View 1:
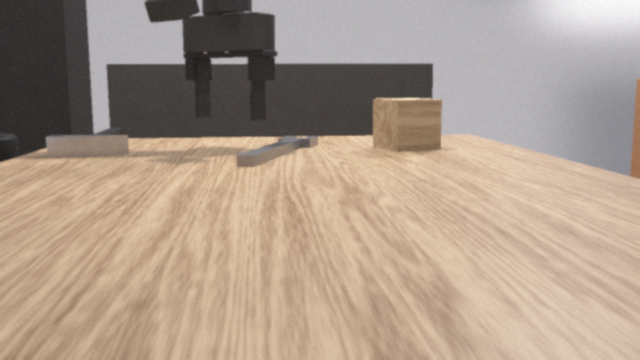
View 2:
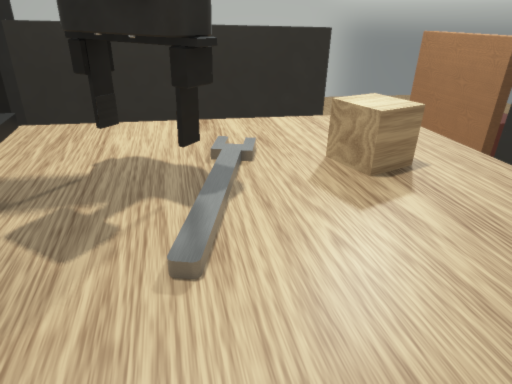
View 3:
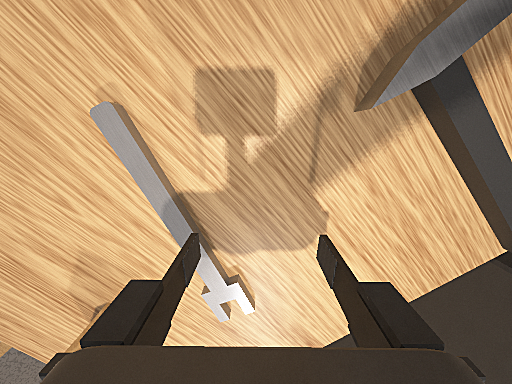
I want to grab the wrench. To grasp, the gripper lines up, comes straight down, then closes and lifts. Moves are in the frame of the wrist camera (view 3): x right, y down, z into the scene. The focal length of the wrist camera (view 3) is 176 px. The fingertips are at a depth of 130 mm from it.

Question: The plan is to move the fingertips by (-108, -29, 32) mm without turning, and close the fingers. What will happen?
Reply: A finger hits the wrench on the way in.
